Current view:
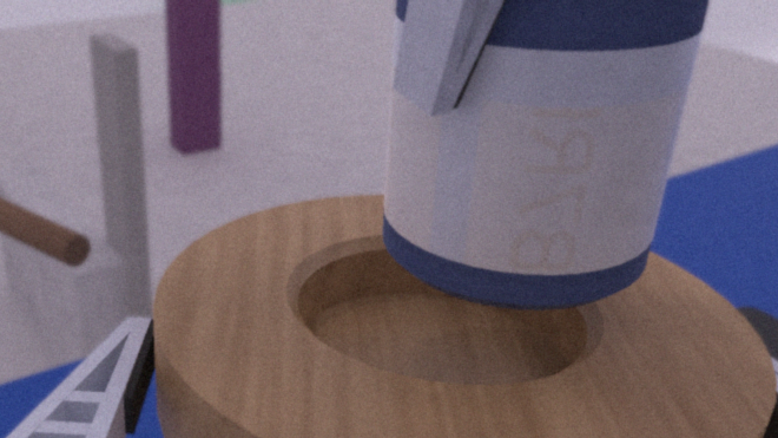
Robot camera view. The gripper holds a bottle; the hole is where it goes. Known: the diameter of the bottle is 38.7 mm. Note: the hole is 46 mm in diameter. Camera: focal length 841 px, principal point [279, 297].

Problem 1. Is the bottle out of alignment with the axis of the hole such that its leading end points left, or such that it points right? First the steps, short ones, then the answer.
Leading end at [508, 251]
30 mm back along its center line: [537, 53]
If it were straight, that would be at [545, 51]
The difference has a component of 8.0 px left
At about 7.64 px/mm, that's 8.0 / 7.64 = 1.0 mm
Its back end leans asin(1.0 / 30) = 2° that way, so its leading end points right
Answer: right

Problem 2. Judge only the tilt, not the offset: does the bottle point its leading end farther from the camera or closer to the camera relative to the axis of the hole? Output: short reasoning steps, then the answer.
Leading end at [508, 251]
30 mm back along its center line: [537, 53]
If it were straight, that would be at [545, 51]
The difference has a component of 2.2 px closer to the camera
At about 1.46 px/mm, that's 2.2 / 1.46 = 1.5 mm
Its back end leans asin(1.5 / 30) = 3° that way, so its leading end points farther from the camera
Answer: farther
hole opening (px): [441, 297]
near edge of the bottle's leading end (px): [503, 308]
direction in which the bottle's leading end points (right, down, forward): [0.01, 0.86, 0.51]
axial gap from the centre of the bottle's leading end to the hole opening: 9.6 mm
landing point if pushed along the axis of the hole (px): [498, 306]
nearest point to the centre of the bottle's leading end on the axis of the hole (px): [449, 242]
